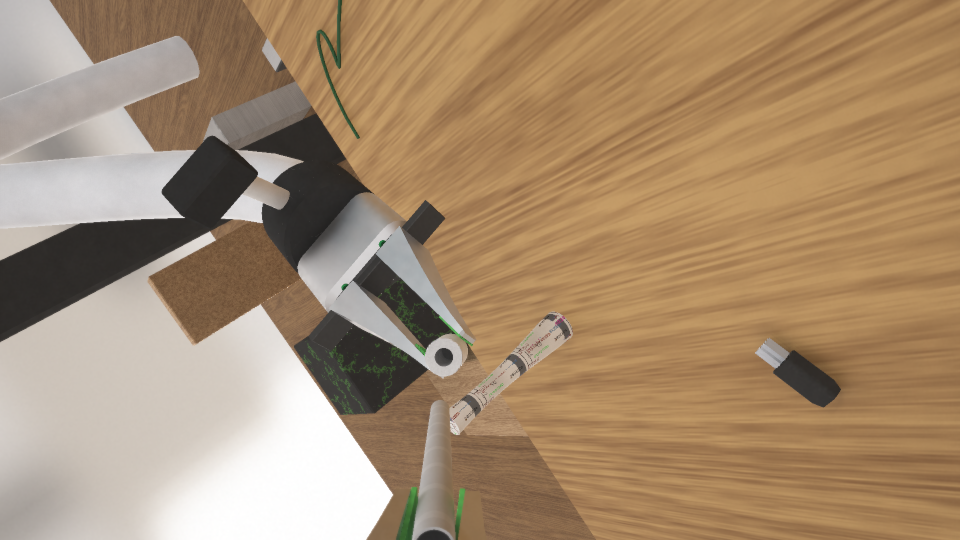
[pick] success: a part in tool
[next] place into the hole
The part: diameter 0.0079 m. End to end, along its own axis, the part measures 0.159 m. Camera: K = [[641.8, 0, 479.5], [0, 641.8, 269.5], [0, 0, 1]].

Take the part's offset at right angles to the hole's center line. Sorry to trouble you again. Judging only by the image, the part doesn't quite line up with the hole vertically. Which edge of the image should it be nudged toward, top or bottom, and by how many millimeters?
Top, 19.2 mm
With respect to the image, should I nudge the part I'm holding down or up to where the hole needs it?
up
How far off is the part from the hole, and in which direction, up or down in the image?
19.2 mm down
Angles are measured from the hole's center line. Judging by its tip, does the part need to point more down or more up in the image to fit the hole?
up
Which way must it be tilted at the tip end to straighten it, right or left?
right
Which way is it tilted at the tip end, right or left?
left
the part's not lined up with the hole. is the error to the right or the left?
to the right
